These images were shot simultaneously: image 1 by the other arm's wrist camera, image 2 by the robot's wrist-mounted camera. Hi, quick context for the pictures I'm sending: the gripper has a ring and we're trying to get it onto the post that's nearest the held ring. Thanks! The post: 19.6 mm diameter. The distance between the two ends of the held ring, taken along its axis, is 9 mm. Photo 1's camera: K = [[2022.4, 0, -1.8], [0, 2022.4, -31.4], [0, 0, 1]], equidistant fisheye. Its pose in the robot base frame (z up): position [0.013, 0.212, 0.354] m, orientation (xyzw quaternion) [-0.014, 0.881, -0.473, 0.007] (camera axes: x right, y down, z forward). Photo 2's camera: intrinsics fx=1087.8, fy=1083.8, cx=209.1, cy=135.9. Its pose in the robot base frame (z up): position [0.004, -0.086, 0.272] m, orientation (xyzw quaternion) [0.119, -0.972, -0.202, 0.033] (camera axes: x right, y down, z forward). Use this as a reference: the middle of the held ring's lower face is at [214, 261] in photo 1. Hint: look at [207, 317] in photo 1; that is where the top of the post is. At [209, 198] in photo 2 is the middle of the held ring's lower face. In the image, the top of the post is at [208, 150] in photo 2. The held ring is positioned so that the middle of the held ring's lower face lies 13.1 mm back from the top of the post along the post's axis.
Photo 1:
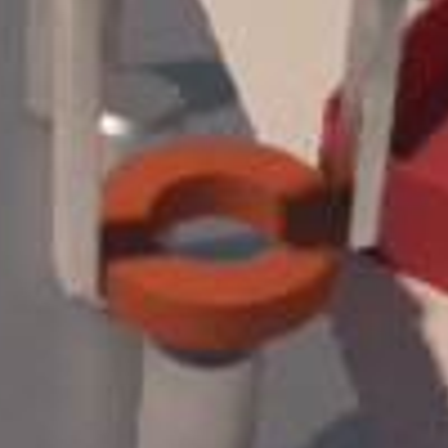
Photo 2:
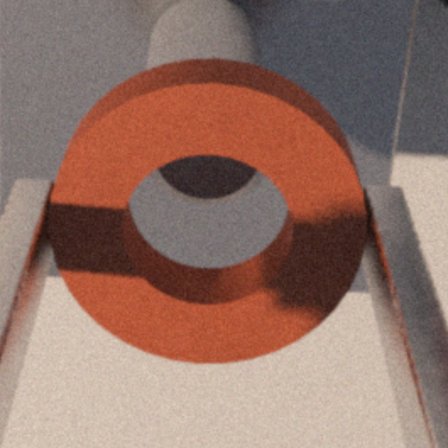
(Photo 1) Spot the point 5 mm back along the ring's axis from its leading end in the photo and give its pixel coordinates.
[215, 237]

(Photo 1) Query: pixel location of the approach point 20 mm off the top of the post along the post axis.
[216, 223]

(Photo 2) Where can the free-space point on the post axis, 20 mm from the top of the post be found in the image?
[210, 215]

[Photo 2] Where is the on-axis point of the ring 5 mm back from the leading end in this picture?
[208, 216]

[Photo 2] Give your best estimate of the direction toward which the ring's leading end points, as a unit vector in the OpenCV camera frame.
[0.02, -0.40, 0.92]

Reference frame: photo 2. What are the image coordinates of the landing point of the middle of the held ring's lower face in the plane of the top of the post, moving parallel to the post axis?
[207, 157]

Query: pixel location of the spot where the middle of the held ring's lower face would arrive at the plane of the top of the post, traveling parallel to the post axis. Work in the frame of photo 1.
[208, 322]

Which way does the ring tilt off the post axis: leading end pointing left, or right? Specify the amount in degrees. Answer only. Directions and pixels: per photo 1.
2.2° right

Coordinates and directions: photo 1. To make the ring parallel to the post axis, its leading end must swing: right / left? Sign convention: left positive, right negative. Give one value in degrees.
2.2

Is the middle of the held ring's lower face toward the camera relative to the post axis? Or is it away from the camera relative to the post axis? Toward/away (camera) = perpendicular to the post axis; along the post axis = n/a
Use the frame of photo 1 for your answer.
toward

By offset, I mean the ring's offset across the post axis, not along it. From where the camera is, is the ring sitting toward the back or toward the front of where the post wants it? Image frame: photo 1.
front
